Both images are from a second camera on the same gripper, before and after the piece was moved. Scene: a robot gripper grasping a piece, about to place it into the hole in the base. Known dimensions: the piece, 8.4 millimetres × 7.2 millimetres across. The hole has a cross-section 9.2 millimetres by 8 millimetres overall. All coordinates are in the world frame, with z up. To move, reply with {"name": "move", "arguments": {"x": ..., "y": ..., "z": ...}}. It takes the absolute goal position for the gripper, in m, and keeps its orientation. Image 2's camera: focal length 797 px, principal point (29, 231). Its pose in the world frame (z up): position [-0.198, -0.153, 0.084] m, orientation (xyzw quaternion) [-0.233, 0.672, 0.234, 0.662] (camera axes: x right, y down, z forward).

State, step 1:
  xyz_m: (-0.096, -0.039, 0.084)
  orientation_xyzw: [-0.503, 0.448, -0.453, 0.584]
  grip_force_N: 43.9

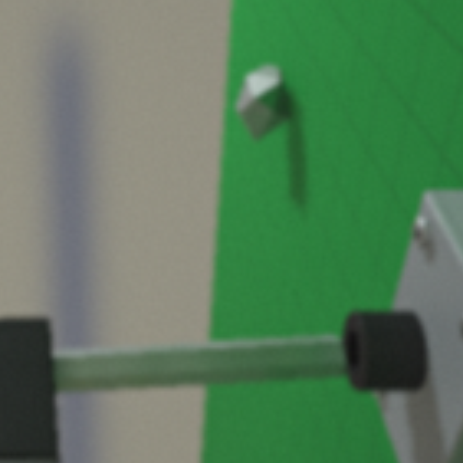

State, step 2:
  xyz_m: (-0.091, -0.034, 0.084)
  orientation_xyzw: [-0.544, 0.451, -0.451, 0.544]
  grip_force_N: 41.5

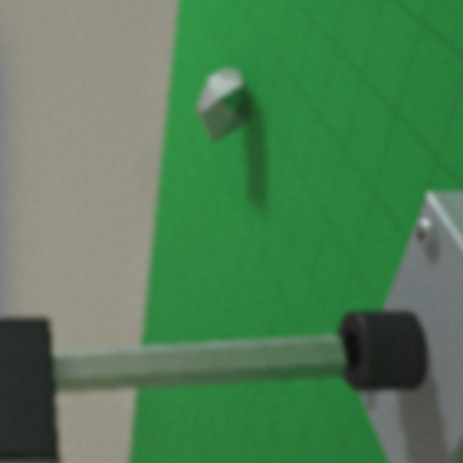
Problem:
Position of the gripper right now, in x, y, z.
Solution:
(-0.091, -0.034, 0.084)
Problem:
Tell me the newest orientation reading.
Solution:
[-0.544, 0.451, -0.451, 0.544]
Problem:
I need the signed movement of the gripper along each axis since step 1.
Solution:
(0.005, 0.005, 0.000)
